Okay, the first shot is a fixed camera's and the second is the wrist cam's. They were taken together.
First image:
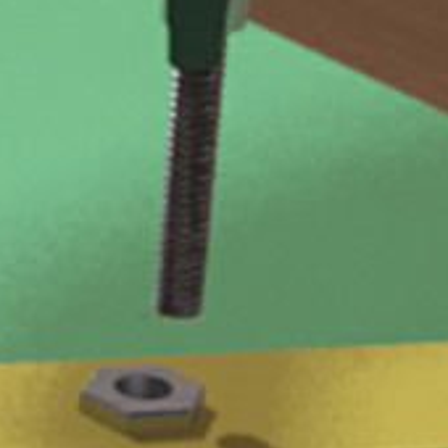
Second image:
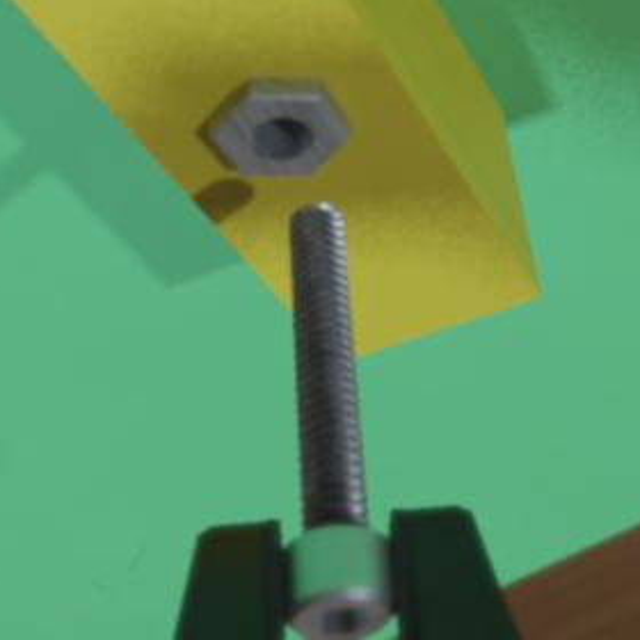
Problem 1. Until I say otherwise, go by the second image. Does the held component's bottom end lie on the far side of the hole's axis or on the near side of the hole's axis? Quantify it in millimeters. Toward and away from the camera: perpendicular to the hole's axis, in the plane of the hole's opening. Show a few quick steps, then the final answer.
The second image: tip at (316, 218), hole at (281, 139)
The first image: tip at (177, 312), hole at (143, 387)
Let g be the gap along the axis, d the offset away from the second image's camera, and s the offset to the right in the second image
s ≈ 2.7 mm
In the second image it looks 6.9 mm out along the axis: 0.78 g + 0.63 d - 0.01 s = 6.9
In the first image it looks 2.6 mm across the axis (right is positive): 1.0 d + 0.09 s = 2.6
Solving: g = 7.0 mm, d = 2.4 mm
Answer: 2.4 mm to the far side
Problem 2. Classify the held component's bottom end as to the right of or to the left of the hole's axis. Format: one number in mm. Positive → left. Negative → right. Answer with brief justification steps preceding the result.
Tip at (316, 218), hole at (281, 139)
Gap along the axis ≈ 7.0 mm
Pushed straight in, it lands at (311, 153)
Its miss has a component of 29.3 px right
Scale that way ≈ 11.02 px/mm
Offset = 29.3 / 11.02 = 2.7 mm
Answer: -2.7
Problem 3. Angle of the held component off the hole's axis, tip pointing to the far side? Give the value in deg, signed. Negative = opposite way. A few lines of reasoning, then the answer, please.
If it were straight, the held component would be seen about 54° from end-on
It's seen about 54° from end-on
Its tail end leans 54 - 54 = 0°
Answer: 0
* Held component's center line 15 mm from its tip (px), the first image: (190, 161)
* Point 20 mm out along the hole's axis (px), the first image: (161, 189)
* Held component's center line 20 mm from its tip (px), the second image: (330, 441)
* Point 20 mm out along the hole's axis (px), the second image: (291, 342)
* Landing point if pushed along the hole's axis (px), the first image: (170, 379)
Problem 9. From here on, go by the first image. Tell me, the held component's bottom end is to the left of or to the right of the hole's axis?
Right
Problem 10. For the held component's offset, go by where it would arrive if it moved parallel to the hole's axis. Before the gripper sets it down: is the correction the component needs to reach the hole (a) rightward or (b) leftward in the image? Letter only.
b
